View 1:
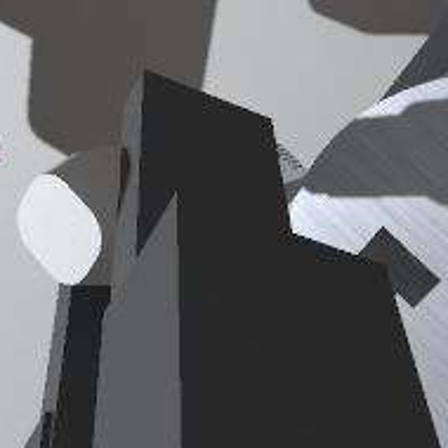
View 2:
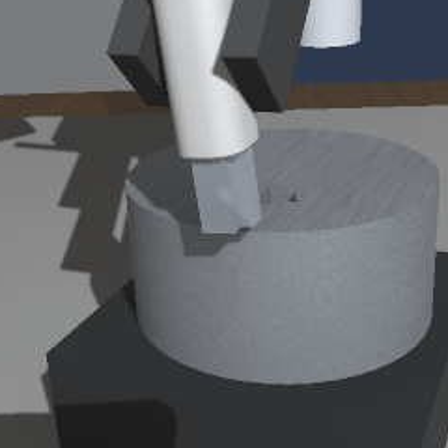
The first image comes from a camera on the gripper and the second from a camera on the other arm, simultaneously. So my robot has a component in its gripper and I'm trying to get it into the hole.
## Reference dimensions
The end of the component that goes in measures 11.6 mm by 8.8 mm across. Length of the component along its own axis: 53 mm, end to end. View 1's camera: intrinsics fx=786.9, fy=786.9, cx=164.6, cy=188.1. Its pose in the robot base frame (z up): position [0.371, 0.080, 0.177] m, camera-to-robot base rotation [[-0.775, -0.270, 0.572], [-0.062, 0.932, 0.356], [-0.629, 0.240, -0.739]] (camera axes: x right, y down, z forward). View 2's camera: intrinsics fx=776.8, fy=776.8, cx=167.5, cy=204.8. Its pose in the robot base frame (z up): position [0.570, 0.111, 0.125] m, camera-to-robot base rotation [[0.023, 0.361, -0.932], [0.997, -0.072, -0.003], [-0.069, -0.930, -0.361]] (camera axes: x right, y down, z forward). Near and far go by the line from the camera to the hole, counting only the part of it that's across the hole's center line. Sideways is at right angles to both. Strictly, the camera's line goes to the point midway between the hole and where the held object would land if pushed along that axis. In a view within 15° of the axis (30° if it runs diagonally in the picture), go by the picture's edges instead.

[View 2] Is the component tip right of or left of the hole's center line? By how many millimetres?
Left, 10 mm
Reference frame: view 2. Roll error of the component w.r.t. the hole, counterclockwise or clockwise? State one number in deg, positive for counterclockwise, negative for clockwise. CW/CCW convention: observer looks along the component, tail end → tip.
1.1
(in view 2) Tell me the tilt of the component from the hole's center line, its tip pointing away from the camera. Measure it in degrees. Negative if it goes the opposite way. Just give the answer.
-2.1
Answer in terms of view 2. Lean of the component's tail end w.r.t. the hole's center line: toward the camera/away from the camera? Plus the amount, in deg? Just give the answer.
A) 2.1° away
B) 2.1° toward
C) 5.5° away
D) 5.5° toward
A
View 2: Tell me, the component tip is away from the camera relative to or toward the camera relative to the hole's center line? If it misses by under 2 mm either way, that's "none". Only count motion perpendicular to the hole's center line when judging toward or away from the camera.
Toward
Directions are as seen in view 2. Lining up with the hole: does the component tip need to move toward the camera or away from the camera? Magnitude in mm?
Away, 23 mm
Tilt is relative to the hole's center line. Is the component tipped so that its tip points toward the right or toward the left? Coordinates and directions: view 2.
Its tip points toward the right.
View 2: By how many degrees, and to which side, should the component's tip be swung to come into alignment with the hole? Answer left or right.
5.9 degrees, left
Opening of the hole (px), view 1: (398, 267)
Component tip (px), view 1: (277, 165)
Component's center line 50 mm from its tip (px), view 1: (76, 224)
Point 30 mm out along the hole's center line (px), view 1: (304, 338)
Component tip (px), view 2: (230, 223)
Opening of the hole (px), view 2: (276, 195)
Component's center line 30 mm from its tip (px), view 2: (207, 68)
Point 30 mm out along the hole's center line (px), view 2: (273, 59)
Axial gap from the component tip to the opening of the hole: 3 mm
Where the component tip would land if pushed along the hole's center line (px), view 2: (231, 239)
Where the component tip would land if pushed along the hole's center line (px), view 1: (287, 160)
